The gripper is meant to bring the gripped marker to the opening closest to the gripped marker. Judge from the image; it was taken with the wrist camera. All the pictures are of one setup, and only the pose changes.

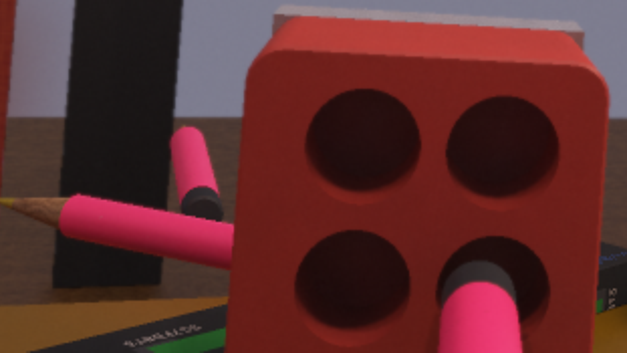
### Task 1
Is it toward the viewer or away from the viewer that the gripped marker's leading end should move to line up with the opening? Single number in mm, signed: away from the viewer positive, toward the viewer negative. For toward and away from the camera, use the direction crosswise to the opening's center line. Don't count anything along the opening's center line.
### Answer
0.6
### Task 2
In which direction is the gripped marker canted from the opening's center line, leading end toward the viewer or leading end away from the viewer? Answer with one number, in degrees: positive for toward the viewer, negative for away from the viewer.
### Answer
-1
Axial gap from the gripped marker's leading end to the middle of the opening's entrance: 2.0 mm

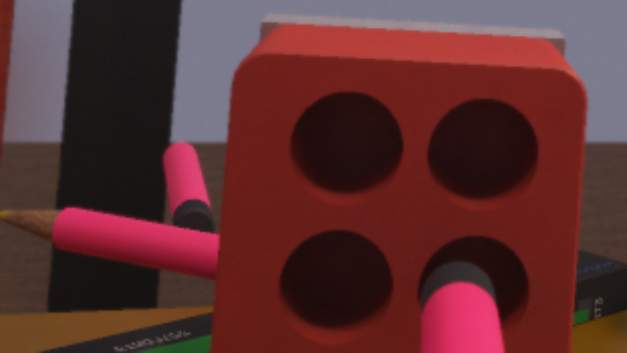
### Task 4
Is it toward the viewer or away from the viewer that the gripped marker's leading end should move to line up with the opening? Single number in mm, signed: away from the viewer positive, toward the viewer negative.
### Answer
2.0
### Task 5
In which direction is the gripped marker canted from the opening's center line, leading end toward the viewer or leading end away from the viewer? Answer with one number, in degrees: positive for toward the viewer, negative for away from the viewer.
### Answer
0
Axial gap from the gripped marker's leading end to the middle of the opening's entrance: 8.3 mm
